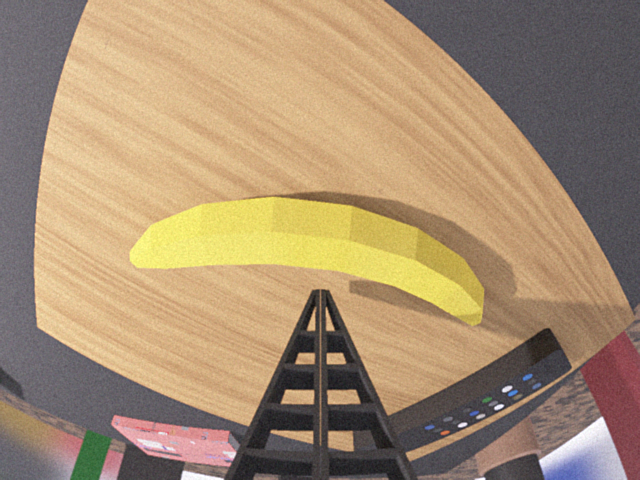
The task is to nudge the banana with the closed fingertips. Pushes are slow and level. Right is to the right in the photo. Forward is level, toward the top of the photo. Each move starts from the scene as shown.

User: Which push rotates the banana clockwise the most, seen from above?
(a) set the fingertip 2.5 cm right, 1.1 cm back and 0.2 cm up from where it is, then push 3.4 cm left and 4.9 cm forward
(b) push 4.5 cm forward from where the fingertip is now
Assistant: (b)
